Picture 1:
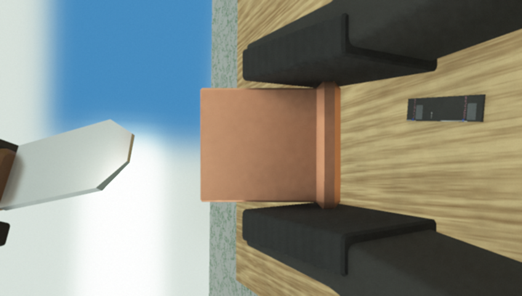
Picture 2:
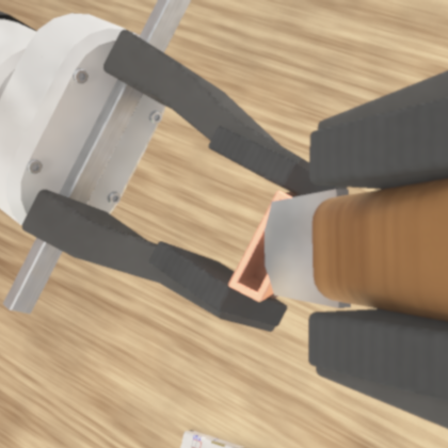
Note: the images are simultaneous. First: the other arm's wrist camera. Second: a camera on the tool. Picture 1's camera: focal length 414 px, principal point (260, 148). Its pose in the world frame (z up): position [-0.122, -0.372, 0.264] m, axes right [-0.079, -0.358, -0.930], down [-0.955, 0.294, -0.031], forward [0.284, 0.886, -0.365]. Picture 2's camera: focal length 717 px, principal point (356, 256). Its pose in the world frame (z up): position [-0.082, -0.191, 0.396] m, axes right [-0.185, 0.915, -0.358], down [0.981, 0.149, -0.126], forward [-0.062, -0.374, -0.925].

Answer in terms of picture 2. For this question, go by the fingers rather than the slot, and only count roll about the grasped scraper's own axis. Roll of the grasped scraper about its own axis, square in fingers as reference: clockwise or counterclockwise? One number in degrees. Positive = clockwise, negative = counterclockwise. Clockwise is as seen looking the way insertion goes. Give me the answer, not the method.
-2
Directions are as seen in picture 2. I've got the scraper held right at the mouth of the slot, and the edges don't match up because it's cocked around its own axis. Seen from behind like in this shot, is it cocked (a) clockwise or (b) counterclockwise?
b
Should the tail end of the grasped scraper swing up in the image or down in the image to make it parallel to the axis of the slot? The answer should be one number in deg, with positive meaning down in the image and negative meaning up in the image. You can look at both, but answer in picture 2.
1
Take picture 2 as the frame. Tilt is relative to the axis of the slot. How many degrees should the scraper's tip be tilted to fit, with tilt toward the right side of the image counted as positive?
24°
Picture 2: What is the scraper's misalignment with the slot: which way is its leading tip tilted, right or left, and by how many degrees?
Left, 24 degrees
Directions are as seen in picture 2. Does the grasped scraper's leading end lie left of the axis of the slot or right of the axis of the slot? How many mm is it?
right, 1.9 mm
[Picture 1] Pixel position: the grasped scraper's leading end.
(131, 147)
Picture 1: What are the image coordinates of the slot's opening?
(203, 145)
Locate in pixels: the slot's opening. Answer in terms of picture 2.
(268, 246)
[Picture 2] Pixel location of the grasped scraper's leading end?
(267, 248)
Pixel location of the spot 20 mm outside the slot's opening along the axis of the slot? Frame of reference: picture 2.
(257, 247)
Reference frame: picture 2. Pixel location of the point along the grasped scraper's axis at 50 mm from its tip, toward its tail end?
(359, 248)
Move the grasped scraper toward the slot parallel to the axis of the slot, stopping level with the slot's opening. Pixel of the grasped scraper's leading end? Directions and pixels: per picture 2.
(276, 247)
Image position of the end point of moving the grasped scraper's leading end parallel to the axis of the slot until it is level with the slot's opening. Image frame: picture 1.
(204, 147)
